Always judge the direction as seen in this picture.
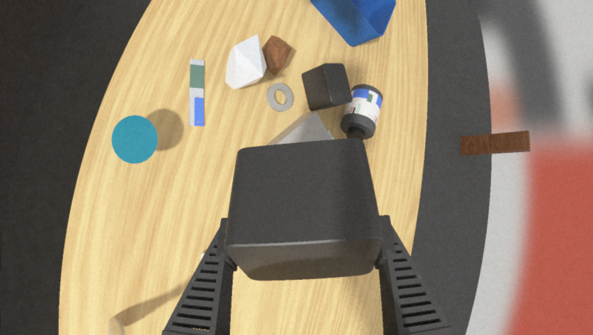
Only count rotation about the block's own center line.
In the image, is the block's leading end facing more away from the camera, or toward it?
Away
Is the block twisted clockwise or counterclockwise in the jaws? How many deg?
Counterclockwise, 4.9°
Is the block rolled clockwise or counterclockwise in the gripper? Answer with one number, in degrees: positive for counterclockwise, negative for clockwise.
4.9
